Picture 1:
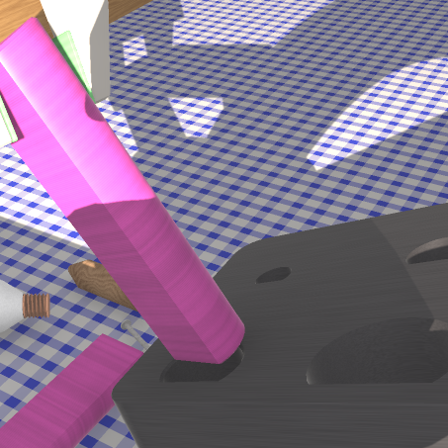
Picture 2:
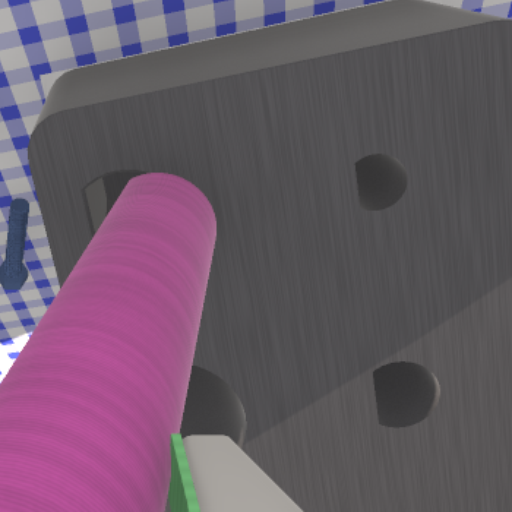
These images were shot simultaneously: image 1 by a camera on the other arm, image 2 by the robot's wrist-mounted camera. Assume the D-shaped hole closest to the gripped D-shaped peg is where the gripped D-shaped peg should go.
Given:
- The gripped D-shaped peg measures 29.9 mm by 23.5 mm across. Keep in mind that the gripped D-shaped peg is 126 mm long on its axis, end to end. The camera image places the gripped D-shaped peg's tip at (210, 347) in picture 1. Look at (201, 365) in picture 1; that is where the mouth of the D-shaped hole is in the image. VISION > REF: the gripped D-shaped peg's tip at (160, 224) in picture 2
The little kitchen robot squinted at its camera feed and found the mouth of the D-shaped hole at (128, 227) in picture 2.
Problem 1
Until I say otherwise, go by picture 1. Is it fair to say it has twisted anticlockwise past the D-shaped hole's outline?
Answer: No
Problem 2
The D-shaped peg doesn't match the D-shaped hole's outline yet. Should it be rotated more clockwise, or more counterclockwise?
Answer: It should be rotated more counterclockwise.
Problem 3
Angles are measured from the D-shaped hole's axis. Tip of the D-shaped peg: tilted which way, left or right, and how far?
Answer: 10° to the right
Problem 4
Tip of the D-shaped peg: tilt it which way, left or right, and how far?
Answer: 10° to the left
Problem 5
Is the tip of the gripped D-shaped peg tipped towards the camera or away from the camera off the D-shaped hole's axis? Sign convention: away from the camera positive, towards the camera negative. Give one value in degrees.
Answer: +5
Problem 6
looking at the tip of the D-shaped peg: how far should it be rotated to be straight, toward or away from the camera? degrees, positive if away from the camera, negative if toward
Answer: -5°
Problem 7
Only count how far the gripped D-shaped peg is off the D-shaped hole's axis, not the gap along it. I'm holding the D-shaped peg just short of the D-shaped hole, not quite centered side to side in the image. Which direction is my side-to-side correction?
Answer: Leftward.
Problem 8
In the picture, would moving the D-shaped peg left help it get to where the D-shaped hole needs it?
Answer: Yes
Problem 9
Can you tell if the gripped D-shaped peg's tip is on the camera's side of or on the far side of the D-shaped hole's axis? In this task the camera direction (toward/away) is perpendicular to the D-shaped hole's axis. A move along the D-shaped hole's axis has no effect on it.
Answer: Far side
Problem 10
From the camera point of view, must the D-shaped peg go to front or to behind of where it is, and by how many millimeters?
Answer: To front, 7 mm
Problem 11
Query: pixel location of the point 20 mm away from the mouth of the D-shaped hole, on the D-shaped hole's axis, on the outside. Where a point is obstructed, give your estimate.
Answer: (180, 320)
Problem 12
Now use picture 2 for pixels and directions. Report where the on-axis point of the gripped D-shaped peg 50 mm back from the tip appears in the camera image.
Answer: (126, 307)
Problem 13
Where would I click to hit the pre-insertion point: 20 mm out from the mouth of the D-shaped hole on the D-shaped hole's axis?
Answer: (129, 258)
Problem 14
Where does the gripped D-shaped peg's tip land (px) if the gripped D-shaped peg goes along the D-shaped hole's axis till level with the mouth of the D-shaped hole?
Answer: (159, 222)
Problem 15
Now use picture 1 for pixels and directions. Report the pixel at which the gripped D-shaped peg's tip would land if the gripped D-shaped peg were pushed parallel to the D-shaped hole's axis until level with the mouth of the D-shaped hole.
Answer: (212, 351)
